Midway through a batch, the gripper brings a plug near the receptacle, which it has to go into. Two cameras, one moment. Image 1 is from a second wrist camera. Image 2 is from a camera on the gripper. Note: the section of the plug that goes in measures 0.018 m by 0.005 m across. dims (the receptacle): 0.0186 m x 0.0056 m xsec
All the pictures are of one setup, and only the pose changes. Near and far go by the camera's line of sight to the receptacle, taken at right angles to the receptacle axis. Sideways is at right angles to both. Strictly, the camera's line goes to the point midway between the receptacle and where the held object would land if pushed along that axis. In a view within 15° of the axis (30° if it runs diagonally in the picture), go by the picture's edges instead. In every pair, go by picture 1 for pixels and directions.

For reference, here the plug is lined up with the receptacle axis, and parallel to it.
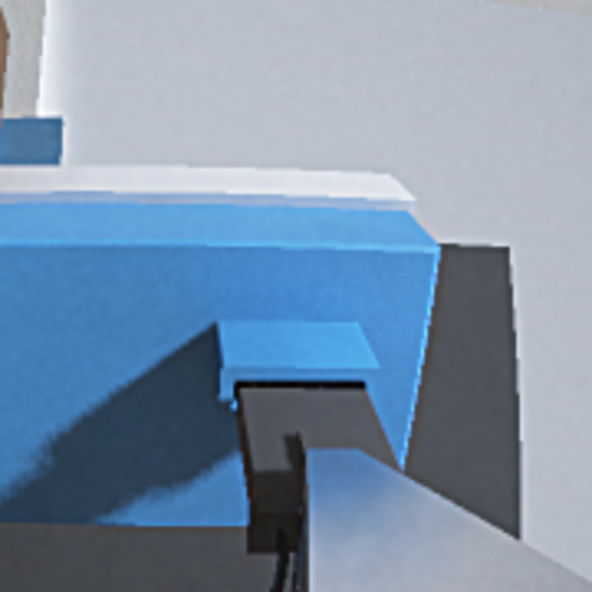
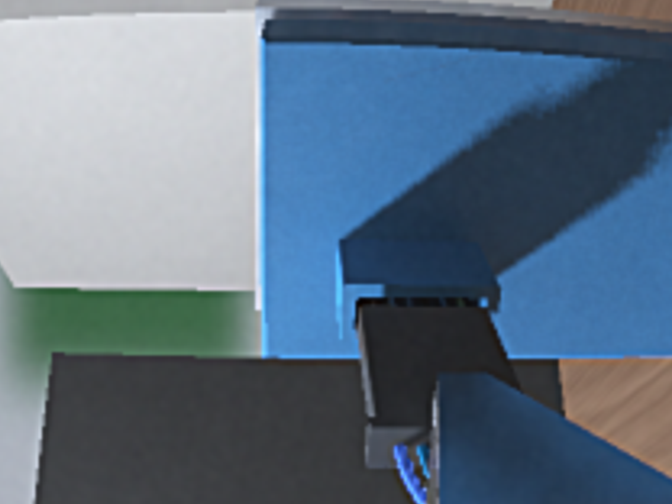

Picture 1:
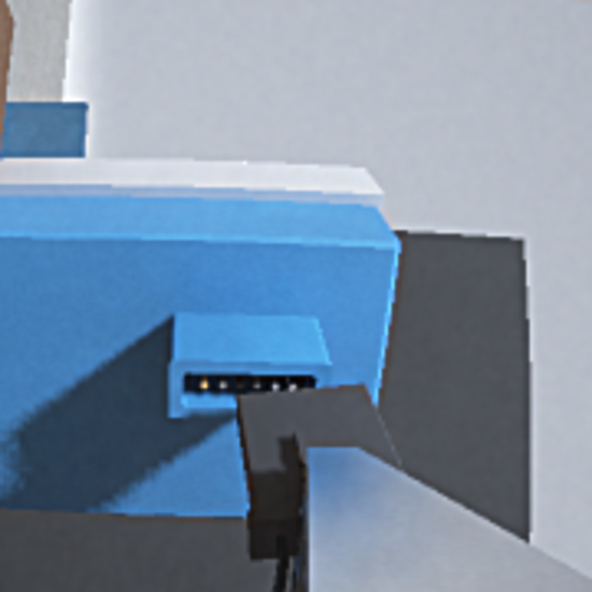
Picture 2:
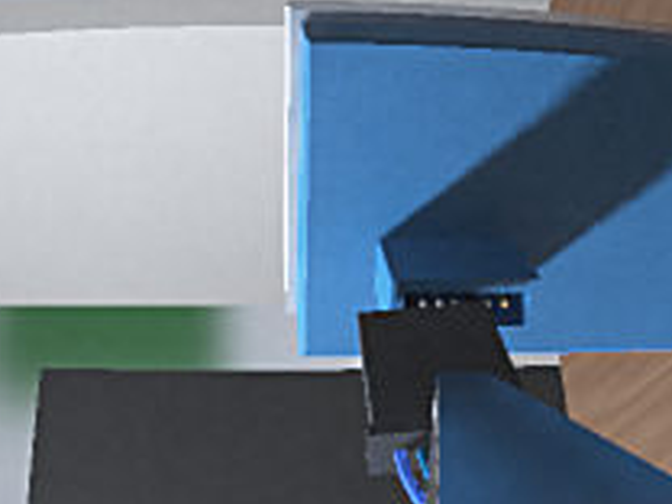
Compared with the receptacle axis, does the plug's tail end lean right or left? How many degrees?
right, 2°
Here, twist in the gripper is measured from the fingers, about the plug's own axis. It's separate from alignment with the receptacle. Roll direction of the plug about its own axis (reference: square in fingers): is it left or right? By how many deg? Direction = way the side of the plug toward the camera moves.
left, 6°

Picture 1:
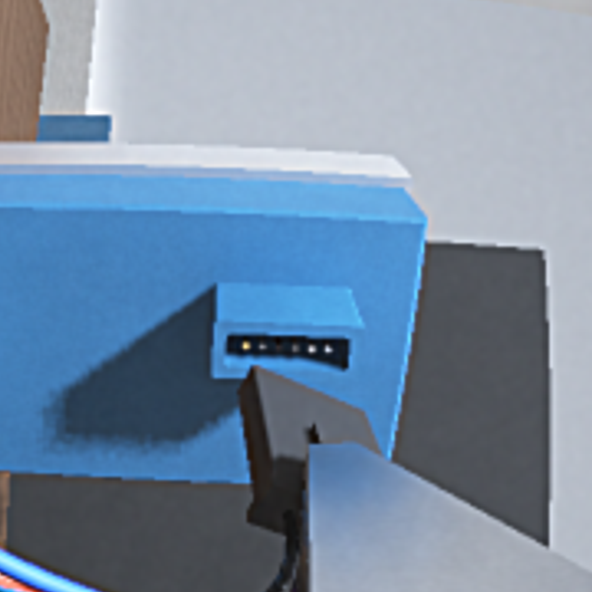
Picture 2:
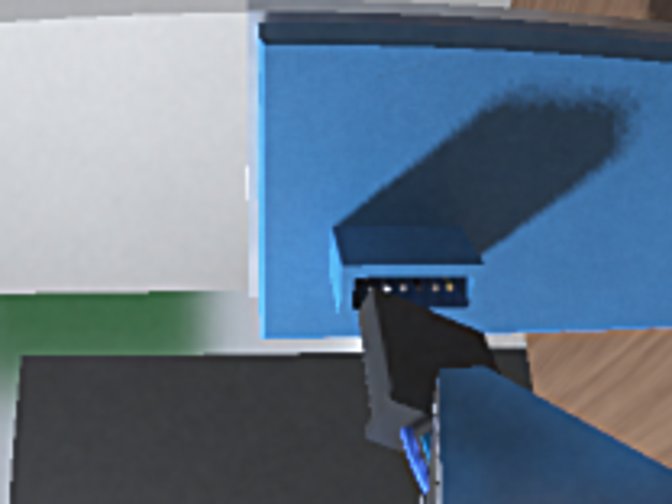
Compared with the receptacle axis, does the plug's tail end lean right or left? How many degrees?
right, 3°
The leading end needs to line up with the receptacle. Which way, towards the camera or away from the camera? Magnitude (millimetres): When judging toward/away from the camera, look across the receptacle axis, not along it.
towards, 1.7 mm
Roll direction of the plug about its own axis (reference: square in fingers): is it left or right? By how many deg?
right, 24°

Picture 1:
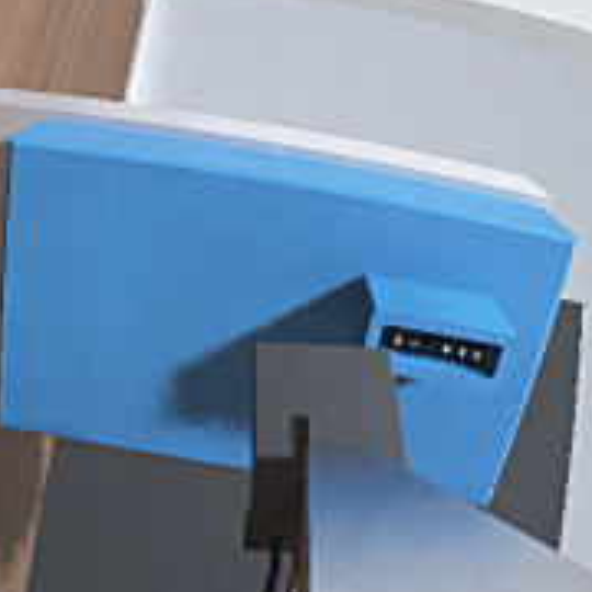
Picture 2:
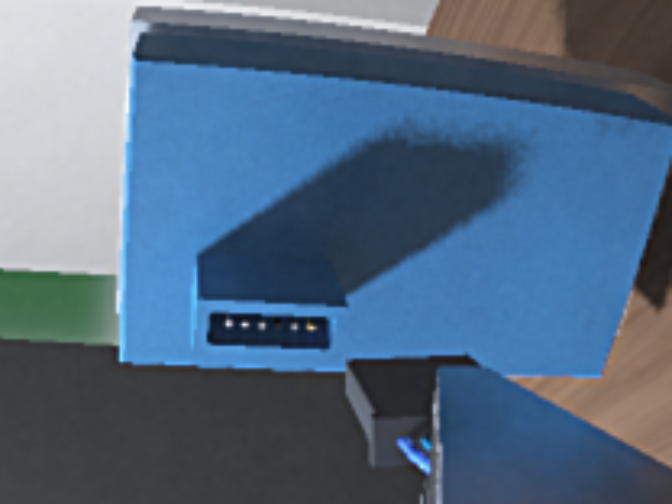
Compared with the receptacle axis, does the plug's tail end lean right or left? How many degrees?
left, 5°
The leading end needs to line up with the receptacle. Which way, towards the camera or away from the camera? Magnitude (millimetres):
away, 9.1 mm
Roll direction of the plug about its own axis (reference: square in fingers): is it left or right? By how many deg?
left, 1°

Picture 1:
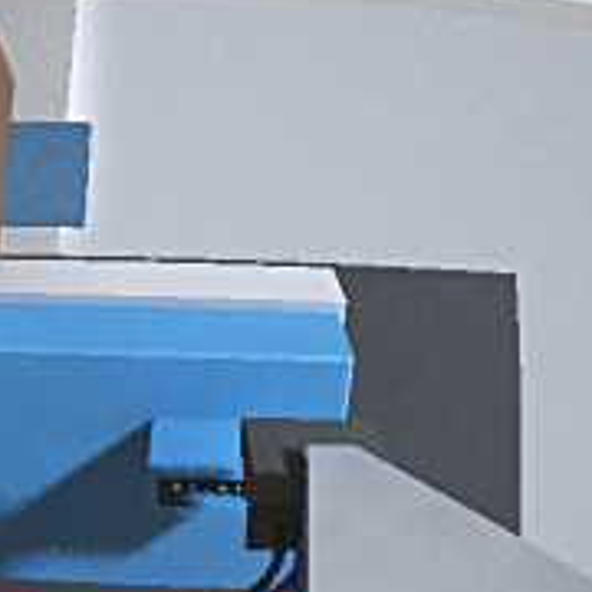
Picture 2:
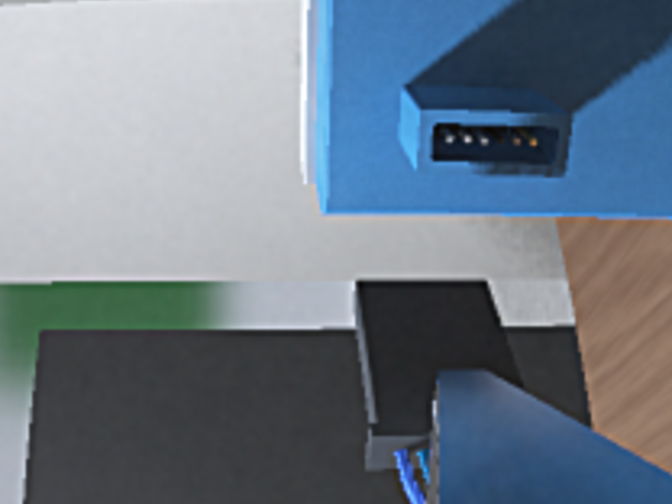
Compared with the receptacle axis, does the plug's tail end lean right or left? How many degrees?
right, 2°
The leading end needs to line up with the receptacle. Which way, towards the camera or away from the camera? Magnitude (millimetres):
away, 15.9 mm
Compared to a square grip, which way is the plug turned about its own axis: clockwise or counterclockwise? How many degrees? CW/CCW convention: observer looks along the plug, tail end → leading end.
0°

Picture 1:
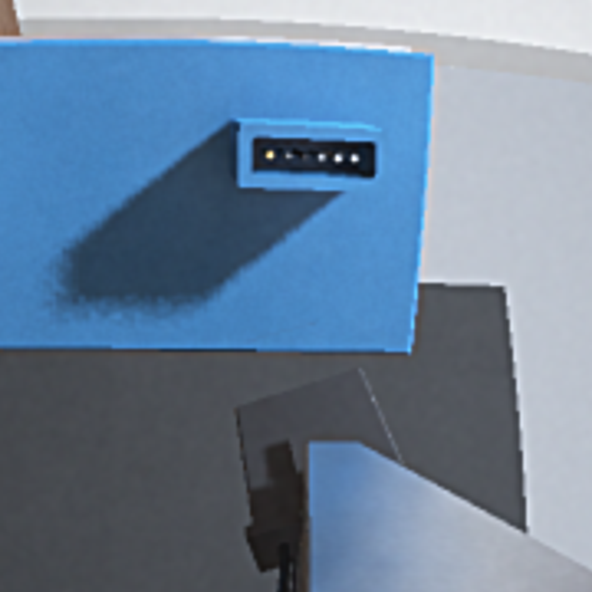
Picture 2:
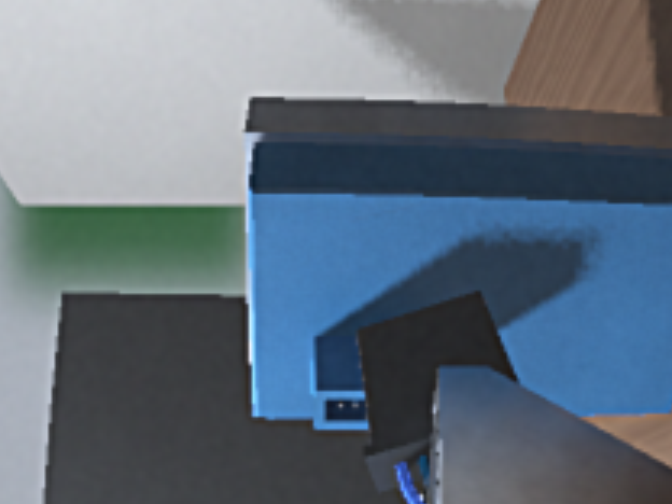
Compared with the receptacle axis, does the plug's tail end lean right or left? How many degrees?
0°
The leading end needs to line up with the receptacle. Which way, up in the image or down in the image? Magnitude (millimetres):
up, 31.3 mm
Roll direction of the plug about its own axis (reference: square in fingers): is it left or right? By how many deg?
left, 21°
